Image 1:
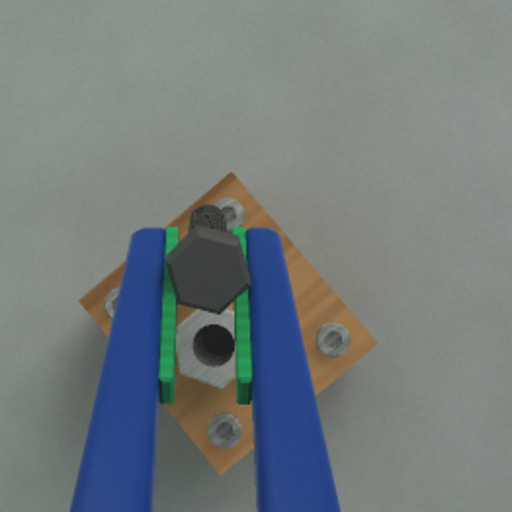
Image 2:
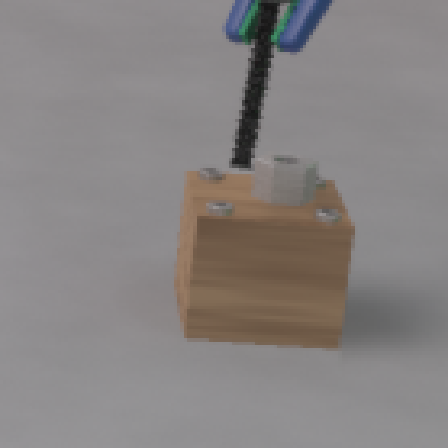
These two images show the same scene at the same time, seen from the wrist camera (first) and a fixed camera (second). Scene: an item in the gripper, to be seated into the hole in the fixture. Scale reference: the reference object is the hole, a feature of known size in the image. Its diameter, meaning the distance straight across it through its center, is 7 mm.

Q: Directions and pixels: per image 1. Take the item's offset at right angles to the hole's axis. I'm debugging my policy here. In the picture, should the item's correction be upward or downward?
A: Downward
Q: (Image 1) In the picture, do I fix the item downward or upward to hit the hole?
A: Fix it downward in the picture.
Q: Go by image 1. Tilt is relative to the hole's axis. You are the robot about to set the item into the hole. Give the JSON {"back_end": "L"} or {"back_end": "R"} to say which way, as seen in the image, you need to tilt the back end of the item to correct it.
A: {"back_end": "L"}
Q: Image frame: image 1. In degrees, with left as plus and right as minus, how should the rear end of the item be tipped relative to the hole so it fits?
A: +3°
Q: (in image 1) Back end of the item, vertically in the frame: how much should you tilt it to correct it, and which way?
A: 12°, up
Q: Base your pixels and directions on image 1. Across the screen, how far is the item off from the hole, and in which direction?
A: 1 mm to the left
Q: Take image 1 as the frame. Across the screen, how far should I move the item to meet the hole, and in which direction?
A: 1 mm to the right
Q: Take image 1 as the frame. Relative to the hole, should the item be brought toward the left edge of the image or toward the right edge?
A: It should be brought toward the right edge.
